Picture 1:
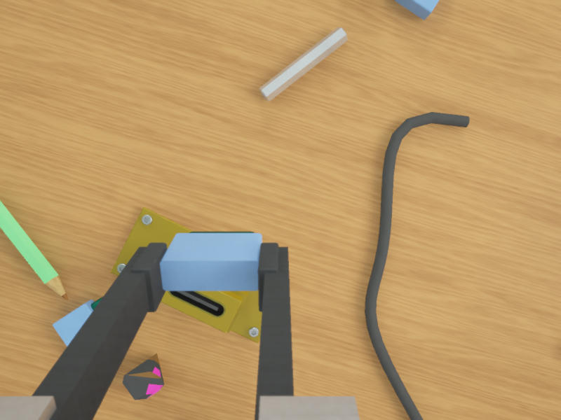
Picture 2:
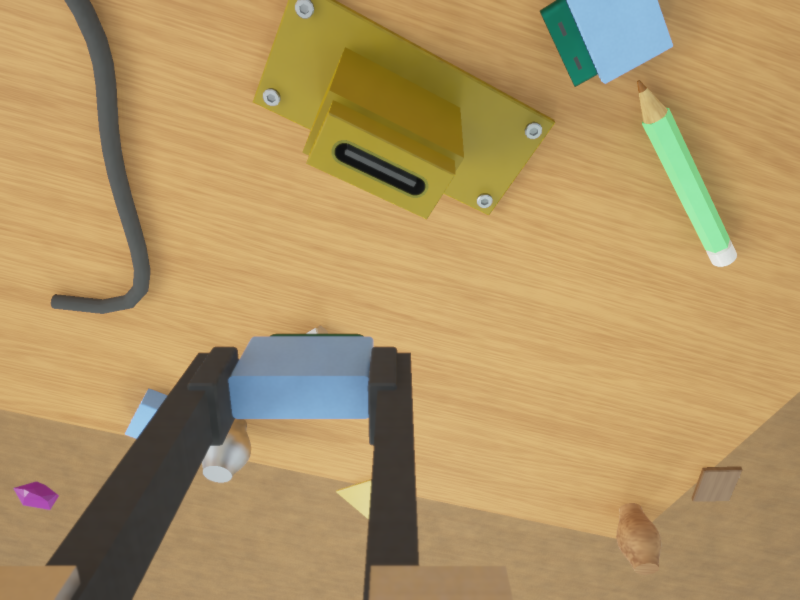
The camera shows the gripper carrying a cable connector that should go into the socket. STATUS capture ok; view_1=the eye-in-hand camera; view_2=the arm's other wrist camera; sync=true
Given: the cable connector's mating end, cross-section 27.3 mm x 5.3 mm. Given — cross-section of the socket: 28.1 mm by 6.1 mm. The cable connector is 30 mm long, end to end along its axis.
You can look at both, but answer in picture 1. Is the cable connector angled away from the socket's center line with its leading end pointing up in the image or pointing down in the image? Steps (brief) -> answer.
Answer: Leading end at [222, 237]
20 mm back along its center line: [214, 261]
If it were straight, that would be at [216, 242]
The difference has a component of 19.0 px down in the image
At about 2.89 px/mm, that's 19.0 / 2.89 = 6.6 mm
Its back end leans asin(6.6 / 20) = 19° that way, so its leading end points up in the image
Final answer: up
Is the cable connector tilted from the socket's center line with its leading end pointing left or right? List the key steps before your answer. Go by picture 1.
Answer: Leading end at [222, 237]
20 mm back along its center line: [214, 261]
If it were straight, that would be at [216, 242]
The difference has a component of 2.6 px left
At about 2.93 px/mm, that's 2.6 / 2.93 = 0.9 mm
Its back end leans asin(0.9 / 20) = 3° that way, so its leading end points right
Final answer: right
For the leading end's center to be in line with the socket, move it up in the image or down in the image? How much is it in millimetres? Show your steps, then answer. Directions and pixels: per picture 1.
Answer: Leading end at [222, 237], socket at [196, 299]
Gap along the axis ≈ 36.4 mm
Pushed straight in, it lands at [229, 230]
Its miss has a component of 69.6 px up in the image
Scale that way ≈ 2.08 px/mm
Offset = 69.6 / 2.08 = 33.5 mm
Final answer: down, 33.5 mm
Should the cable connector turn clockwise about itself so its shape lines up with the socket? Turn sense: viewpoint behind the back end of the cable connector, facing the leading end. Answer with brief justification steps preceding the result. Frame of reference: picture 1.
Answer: Across its leading end, its midline runs from [188, 237] to [256, 237]
Matched to the socket, that would run from [190, 222] to [253, 251]
So it's rolled about 27° counterclockwise
Final answer: yes
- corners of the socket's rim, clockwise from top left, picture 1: [173, 281], [225, 306], [220, 318], [167, 292]
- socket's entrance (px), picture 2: [380, 169]
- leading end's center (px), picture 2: [317, 342]
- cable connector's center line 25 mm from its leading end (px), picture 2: [303, 387]
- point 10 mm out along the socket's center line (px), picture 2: [378, 187]
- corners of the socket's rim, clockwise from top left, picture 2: [340, 139], [428, 182], [418, 198], [331, 157]
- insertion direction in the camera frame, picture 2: [0.05, -0.64, 0.76]
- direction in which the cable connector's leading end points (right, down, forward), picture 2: [0.00, -0.36, 0.93]
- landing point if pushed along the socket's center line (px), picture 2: [334, 263]
